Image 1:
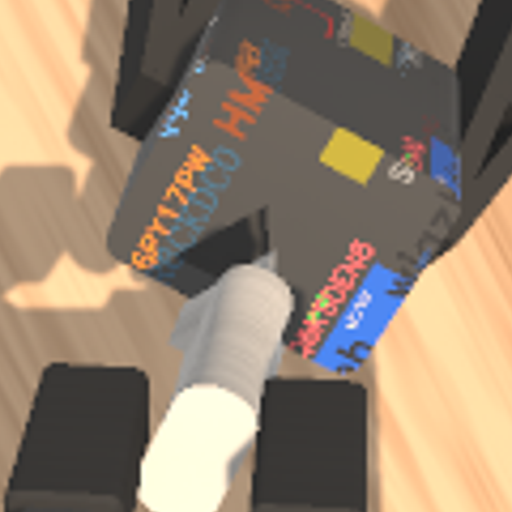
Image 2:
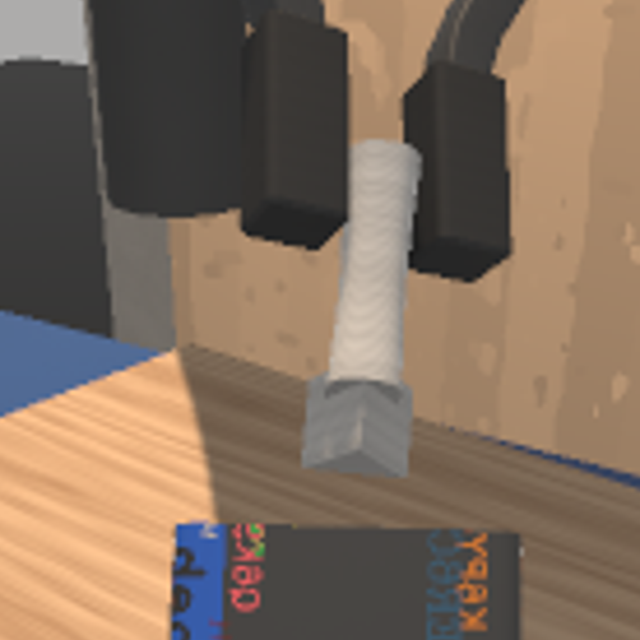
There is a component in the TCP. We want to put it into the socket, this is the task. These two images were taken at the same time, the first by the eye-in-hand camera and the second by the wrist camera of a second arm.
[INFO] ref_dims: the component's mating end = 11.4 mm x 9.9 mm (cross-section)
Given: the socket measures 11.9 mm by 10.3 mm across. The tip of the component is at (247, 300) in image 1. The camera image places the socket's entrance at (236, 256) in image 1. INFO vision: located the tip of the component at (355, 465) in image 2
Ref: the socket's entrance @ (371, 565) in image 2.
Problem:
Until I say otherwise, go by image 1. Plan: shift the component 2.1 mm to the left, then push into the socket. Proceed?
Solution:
Not yet. Tilt the component's tail end 3 degrees to the right, pivoting on its tip. Twist it 3 degrees clockwise, as seen from its tail end. Then make that move, and guide it straight in.
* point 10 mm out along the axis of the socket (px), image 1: (227, 298)
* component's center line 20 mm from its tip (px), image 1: (217, 390)
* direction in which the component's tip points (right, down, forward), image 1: [0.08, -0.50, 0.86]
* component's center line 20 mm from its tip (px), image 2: (371, 283)
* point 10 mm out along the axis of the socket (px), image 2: (373, 471)
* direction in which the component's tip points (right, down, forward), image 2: [-0.09, 0.99, -0.13]
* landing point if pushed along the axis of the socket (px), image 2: (353, 563)
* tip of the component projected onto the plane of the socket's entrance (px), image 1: (256, 256)
